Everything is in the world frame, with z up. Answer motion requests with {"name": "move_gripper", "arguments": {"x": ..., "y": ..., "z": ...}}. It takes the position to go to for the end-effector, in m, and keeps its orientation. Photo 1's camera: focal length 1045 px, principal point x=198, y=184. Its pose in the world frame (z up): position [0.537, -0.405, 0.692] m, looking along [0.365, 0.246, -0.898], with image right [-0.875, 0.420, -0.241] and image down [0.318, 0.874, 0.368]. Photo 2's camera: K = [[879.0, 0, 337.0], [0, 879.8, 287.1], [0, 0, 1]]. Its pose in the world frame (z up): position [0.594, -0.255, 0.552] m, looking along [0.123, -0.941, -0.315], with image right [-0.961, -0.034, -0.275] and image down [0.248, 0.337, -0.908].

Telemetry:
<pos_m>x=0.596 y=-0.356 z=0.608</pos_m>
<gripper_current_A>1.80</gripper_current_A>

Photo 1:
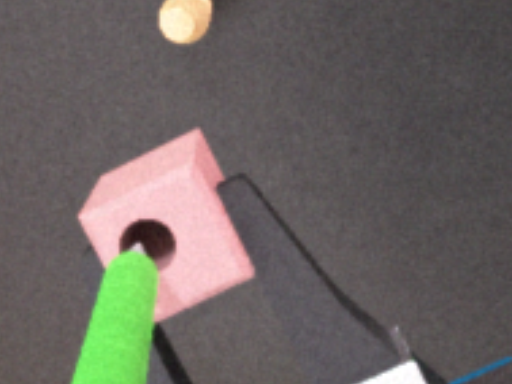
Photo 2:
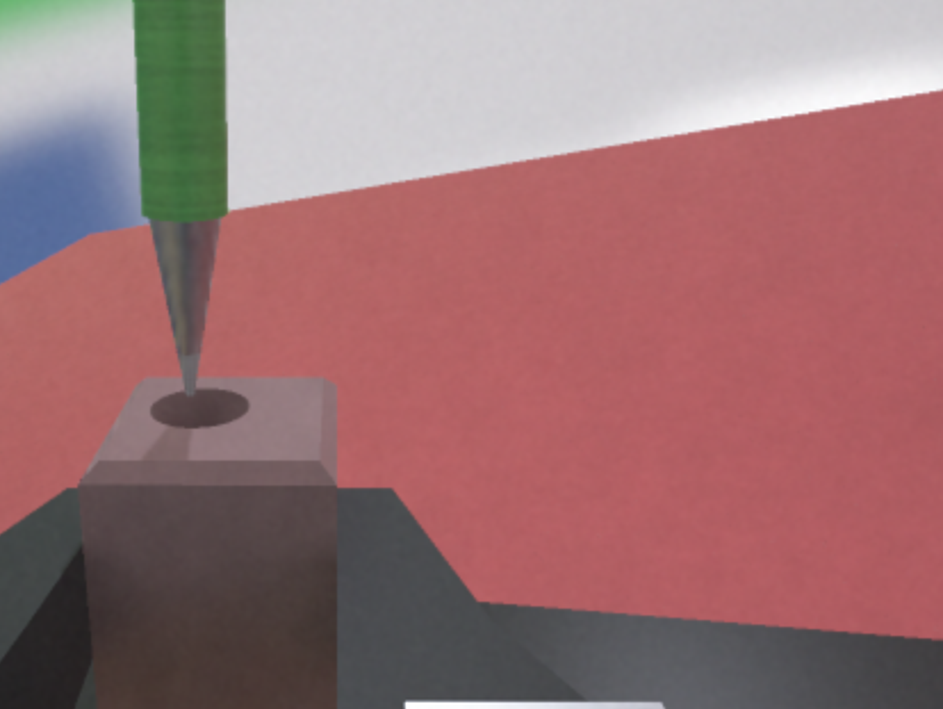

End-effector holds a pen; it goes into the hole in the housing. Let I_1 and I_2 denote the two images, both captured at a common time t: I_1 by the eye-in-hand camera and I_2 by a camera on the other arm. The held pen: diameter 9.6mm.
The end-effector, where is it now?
x=0.596 y=-0.356 z=0.608

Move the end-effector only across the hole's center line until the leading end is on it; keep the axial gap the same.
{"name": "move_gripper", "arguments": {"x": 0.595, "y": -0.355, "z": 0.608}}
